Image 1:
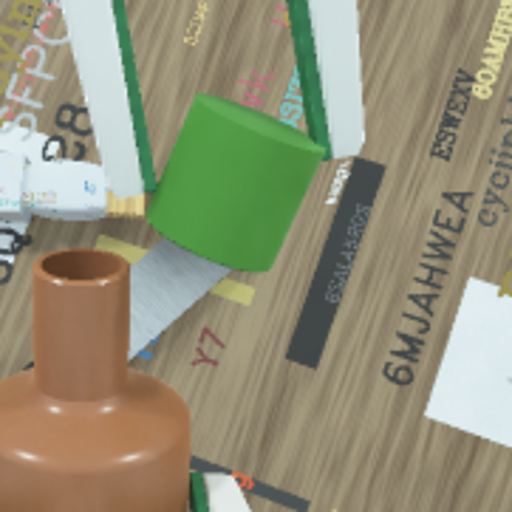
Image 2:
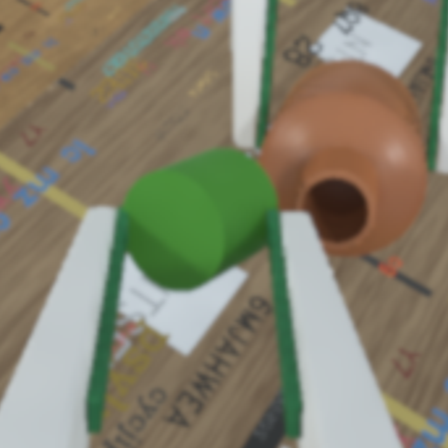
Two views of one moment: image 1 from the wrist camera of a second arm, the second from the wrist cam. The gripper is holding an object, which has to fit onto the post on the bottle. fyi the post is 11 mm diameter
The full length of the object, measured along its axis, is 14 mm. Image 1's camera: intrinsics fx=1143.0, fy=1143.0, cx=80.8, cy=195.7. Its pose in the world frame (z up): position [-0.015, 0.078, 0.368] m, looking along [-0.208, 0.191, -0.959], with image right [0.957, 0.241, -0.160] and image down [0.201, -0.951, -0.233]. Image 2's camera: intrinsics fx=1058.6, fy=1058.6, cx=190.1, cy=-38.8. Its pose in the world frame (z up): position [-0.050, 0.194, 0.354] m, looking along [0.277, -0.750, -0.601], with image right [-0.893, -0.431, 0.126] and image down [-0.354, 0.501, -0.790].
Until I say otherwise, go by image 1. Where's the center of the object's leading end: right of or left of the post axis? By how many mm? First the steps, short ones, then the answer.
Leading end at (207, 241), post at (81, 264)
Gap along the axis ≈ 2.8 mm
Pushed straight on, it lands at (207, 264)
Its miss has a component of 125.7 px right
Scale that way ≈ 8.99 px/mm
Offset = 125.7 / 8.99 = 14.0 mm
Answer: right, 14.0 mm
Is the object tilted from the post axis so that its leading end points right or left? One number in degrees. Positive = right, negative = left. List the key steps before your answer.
Leading end at (207, 241)
10 mm back along its center line: (243, 159)
If it were straight, that would be at (211, 154)
The difference has a component of 33.4 px right
At about 9.3 px/mm, that's 33.4 / 9.3 = 3.6 mm
Its rear end leans asin(3.6 / 10) = 21° that way, so its leading end points left
Answer: -21
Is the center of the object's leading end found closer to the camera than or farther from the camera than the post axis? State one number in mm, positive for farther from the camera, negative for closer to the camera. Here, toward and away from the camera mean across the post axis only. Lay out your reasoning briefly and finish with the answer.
Image 1: leading end at (207, 241), post at (81, 264)
Image 2: leading end at (229, 202), post at (335, 210)
Let g be the gap along the axis, d the offset away from image 1's camera, and s the offset to the right in image 1
s ≈ 14.0 mm
In image 1 it looks 2.6 mm out along the axis: 0.93 g + 0.37 d - 0.02 s = 2.6
In image 2 it looks 2.0 mm out along the axis: 0.29 g + 0.96 d + 0.02 s = 2.0
Solving: g = 2.7 mm, d = 1.0 mm
Answer: 1.0
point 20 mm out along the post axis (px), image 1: (81, 88)
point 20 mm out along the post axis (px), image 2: (326, 259)
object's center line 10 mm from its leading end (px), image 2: (190, 222)
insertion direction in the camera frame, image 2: [0.19, -0.06, 0.98]
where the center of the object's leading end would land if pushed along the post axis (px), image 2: (232, 197)
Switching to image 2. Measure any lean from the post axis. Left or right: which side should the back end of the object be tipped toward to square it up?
Right
